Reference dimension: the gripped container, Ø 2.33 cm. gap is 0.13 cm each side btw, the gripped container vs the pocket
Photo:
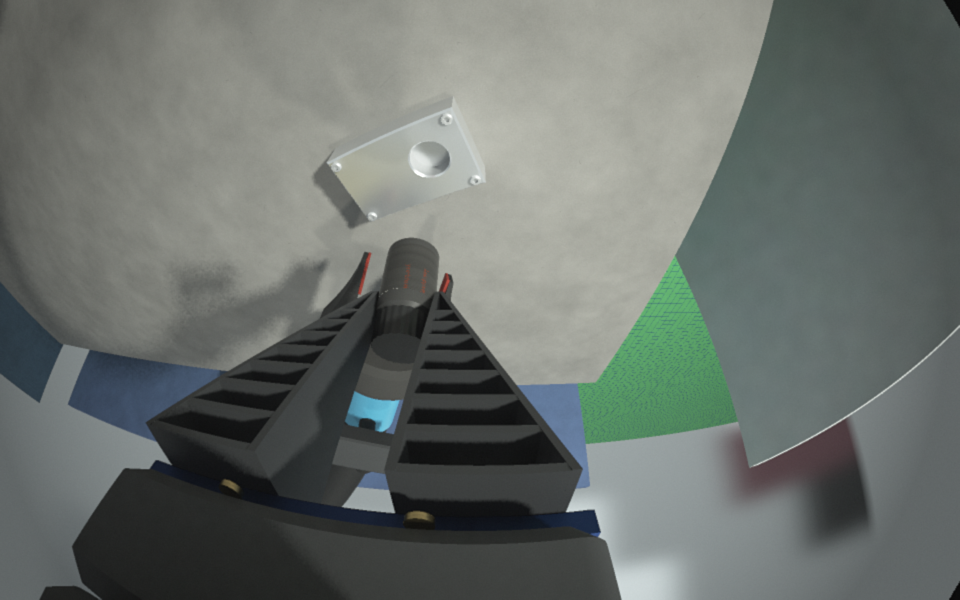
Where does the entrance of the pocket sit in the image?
(429, 159)

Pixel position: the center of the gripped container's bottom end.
(414, 253)

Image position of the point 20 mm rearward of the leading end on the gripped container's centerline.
(408, 287)

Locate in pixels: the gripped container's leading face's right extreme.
(434, 257)

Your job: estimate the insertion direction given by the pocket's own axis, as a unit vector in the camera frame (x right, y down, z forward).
[0.01, -0.79, 0.61]

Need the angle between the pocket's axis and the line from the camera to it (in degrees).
29

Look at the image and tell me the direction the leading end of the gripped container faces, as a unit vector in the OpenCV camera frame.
[0.01, -0.79, 0.61]

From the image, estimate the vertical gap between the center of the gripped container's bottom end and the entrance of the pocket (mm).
88.6

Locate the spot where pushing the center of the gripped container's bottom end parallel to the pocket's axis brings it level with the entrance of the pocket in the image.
(430, 158)

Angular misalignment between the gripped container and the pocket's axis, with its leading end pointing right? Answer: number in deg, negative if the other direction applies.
0
